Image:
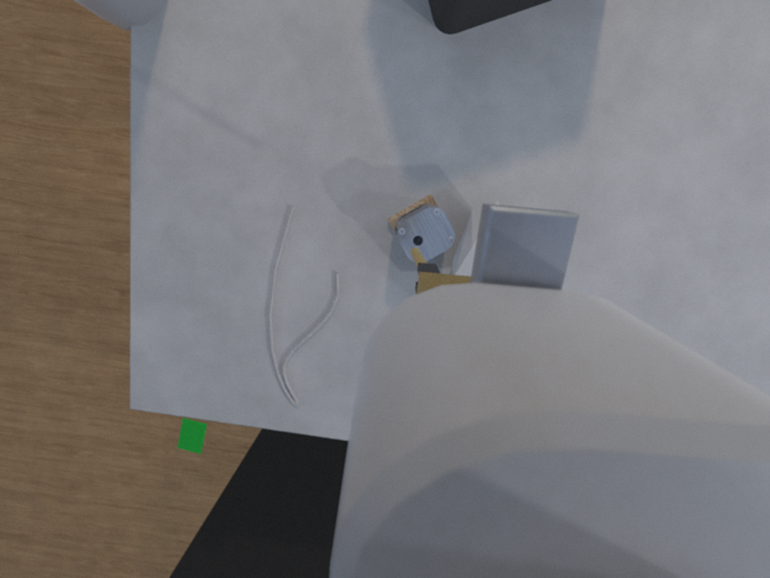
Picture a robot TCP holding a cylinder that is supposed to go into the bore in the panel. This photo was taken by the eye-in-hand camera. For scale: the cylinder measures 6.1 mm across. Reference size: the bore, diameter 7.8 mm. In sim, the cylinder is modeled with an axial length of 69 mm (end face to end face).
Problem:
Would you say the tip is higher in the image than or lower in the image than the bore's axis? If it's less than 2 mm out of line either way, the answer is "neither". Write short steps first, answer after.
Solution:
Tip at (415, 251), bore at (418, 240)
Gap along the axis ≈ 37.9 mm
Pushed straight in, it lands at (409, 241)
Its miss has a component of 0.6 px down in the image
Scale that way ≈ 1.32 px/mm
Offset = 0.6 / 1.32 = 0.5 mm
Answer: neither
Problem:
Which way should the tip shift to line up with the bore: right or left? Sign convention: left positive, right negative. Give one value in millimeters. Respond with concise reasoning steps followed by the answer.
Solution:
Tip at (415, 251), bore at (418, 240)
Gap along the axis ≈ 37.9 mm
Pushed straight in, it lands at (409, 241)
Its miss has a component of 8.1 px left
Scale that way ≈ 1.32 px/mm
Offset = 8.1 / 1.32 = 6.1 mm
Answer: -6.1
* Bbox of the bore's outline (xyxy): [412, 235, 423, 245]
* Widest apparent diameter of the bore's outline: 10 px
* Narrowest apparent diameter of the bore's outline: 10 px
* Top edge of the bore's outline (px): (418, 235)
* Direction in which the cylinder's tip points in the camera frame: [-0.04, -0.32, 0.95]
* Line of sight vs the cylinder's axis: 15°
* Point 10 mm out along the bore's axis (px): (419, 243)
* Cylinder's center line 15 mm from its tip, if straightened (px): (417, 256)
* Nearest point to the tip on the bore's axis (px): (424, 251)
